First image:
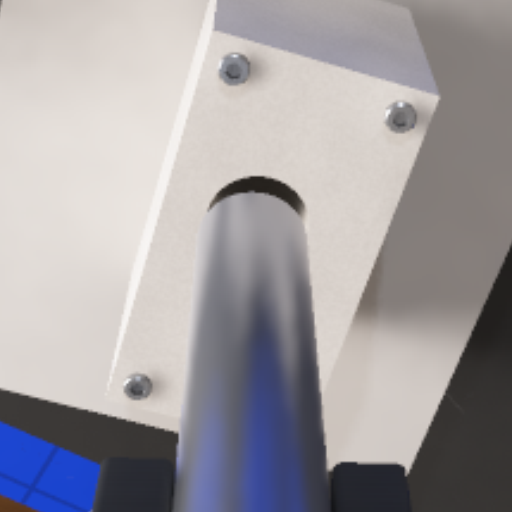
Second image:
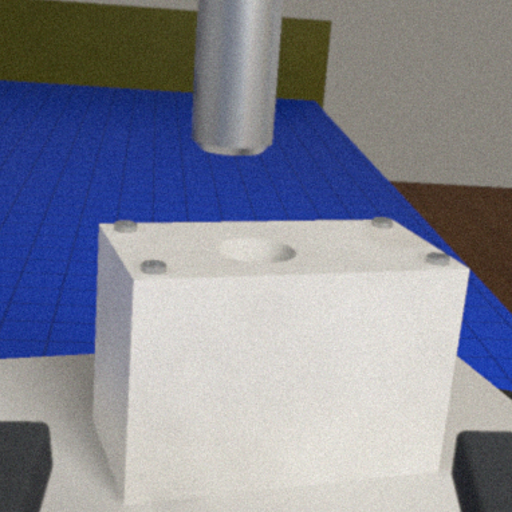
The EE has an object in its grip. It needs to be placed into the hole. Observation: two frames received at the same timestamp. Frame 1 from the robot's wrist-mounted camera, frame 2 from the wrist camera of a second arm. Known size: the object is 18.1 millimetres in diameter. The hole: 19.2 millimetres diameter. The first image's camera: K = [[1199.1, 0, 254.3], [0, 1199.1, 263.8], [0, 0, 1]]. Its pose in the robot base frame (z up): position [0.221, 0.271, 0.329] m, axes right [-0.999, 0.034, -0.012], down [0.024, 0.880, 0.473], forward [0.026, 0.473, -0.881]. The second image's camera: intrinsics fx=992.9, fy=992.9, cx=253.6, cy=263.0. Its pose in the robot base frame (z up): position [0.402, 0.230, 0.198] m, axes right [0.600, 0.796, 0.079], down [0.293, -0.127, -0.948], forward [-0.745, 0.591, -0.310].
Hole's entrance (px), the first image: (257, 223)
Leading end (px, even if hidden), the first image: (251, 237)
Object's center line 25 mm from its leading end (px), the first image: (251, 314)
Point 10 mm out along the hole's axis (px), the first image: (256, 247)
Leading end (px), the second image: (231, 149)
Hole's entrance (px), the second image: (256, 250)
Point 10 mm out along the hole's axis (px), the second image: (259, 209)
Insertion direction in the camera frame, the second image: [-0.08, 0.95, 0.31]
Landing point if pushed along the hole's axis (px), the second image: (223, 255)
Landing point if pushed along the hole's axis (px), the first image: (253, 174)
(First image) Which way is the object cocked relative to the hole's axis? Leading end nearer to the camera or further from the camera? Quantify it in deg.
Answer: 0°
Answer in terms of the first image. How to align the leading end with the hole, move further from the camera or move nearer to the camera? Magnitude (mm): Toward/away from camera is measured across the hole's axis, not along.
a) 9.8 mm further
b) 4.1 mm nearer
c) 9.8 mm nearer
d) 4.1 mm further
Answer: a
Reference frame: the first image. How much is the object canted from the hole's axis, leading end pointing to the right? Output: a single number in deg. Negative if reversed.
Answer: -1
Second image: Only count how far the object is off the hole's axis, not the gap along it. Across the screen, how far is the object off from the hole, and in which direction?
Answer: 7.6 mm to the left
